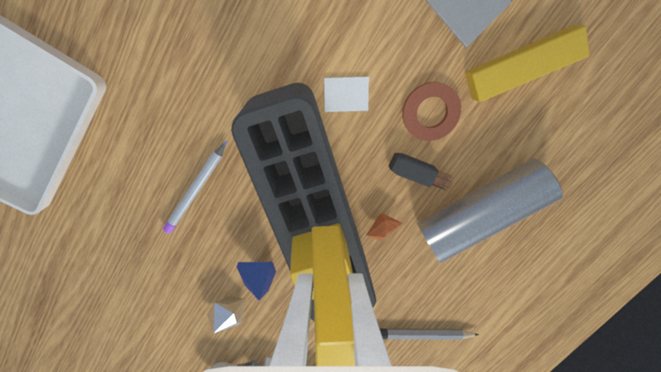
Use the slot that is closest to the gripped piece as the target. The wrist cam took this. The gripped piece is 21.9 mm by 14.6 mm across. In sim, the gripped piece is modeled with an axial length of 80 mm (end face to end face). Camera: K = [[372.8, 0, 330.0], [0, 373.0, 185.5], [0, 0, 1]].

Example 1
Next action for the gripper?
Roll the gripped piece 17 deg counterclockwise, as seen from its tail end. Then slide it straight in.
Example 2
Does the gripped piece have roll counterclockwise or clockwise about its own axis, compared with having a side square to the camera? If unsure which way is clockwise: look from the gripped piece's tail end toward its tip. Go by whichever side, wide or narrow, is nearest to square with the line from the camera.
Clockwise
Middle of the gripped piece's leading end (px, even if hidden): (325, 243)
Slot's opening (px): (322, 206)
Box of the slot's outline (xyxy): [305, 188, 338, 224]
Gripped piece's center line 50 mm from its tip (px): (331, 307)
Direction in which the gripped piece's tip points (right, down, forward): [-0.06, -0.39, 0.92]
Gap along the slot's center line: 45.0 mm
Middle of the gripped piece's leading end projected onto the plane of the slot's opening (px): (322, 206)
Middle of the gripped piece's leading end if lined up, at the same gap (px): (325, 243)
